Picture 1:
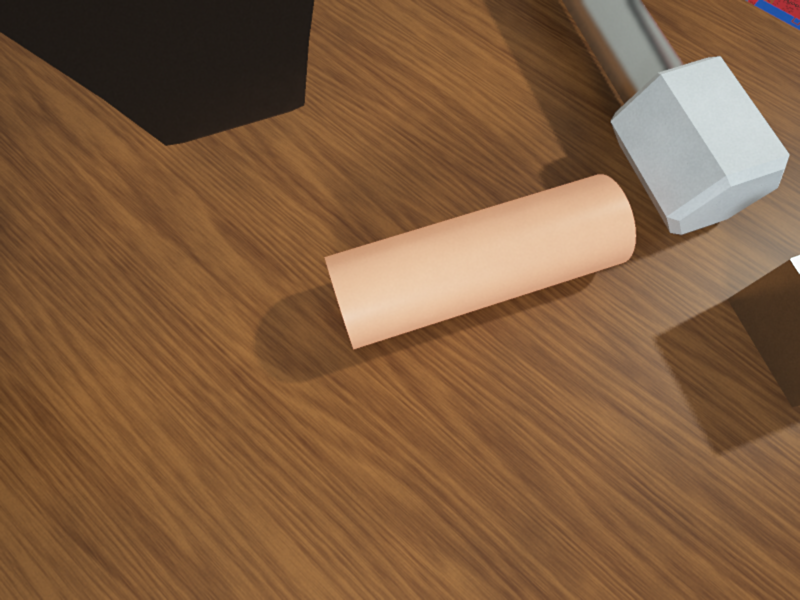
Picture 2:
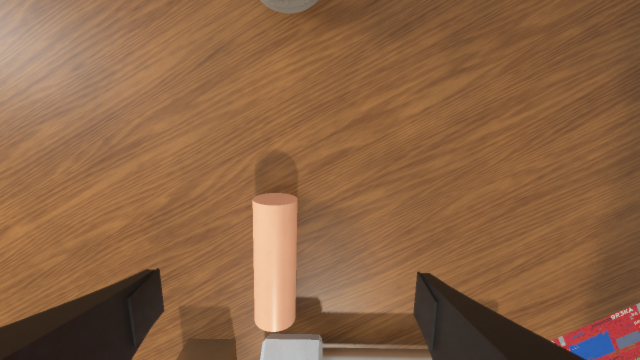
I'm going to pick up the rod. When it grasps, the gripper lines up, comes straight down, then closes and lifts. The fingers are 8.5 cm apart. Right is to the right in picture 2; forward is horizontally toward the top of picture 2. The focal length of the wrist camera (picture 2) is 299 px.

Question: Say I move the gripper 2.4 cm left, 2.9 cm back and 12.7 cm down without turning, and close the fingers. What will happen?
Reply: It's held firmly, and lifts cleanly.

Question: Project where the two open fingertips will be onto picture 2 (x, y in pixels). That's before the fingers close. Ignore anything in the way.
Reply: (220, 228) and (330, 230)

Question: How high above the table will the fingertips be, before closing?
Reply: 1.4 cm
